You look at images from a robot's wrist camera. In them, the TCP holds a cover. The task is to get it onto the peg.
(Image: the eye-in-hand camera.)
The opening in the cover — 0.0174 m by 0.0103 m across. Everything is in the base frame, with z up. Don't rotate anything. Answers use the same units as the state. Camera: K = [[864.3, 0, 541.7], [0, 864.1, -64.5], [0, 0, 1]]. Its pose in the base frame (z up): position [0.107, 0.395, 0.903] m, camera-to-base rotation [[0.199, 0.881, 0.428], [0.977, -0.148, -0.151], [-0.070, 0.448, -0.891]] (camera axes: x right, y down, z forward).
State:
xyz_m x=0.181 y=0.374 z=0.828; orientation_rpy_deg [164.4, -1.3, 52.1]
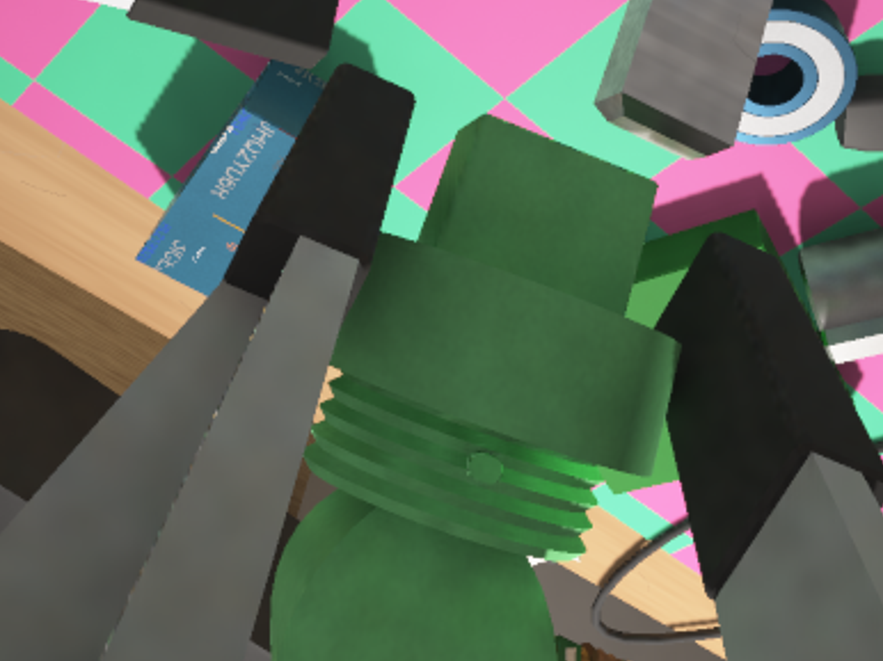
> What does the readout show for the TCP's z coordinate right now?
0.828

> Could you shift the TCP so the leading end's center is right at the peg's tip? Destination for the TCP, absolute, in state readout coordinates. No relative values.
x=0.185 y=0.386 z=0.822

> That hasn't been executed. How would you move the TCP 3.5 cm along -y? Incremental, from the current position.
x=0.000 y=-0.035 z=0.000
